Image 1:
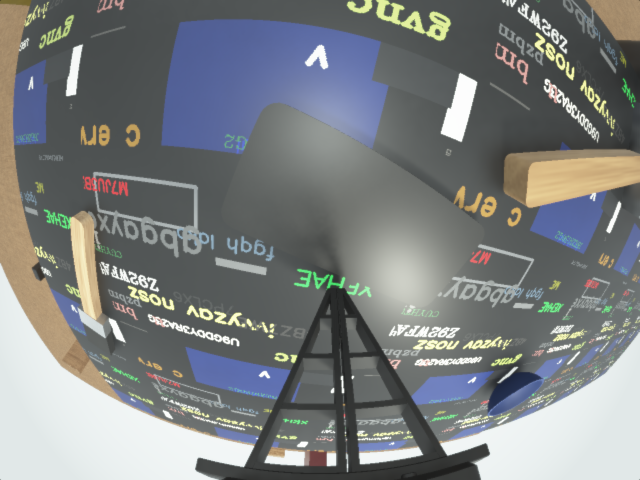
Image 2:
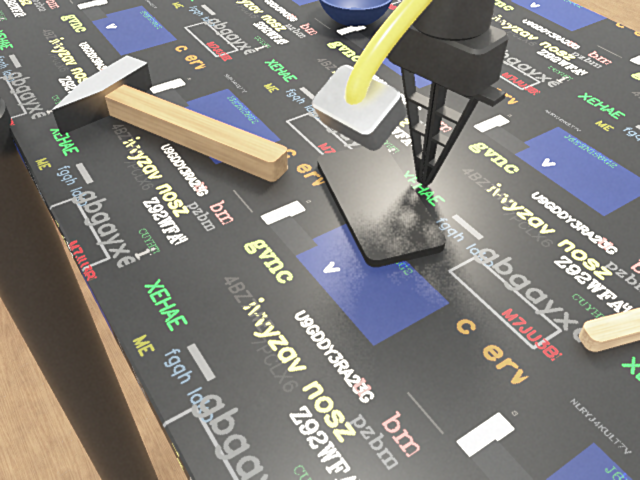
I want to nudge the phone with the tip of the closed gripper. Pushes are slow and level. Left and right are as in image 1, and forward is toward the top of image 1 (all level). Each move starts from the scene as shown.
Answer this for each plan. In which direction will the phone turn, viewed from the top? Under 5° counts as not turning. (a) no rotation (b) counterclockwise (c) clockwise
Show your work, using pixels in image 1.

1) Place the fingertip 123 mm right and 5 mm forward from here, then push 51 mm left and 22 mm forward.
Center of mass: (365, 221)
Path: (497, 278) to (449, 255)
Looking along the push, its line passes 2 mm right of the center of mass.
That leaves almost no lever to turn it.
Answer: a

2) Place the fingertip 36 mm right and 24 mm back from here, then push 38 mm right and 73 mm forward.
Center of mass: (365, 221)
Path: (385, 317) to (461, 224)
Looking along the push, its line passes 53 mm right of the center of mass.
Pushing on the right turns it counterclockwise.
Answer: b

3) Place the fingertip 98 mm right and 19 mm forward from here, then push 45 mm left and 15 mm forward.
Center of mass: (365, 221)
Path: (478, 264) to (426, 245)
Looking along the push, its line passes 2 mm left of the center of mass.
That leaves almost no lever to turn it.
Answer: a

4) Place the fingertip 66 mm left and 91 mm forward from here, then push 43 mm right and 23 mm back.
Center of mass: (365, 221)
Path: (208, 146) to (293, 185)
The line of the push goes through the center of mass.
That leaves almost no lever to turn it.
Answer: a
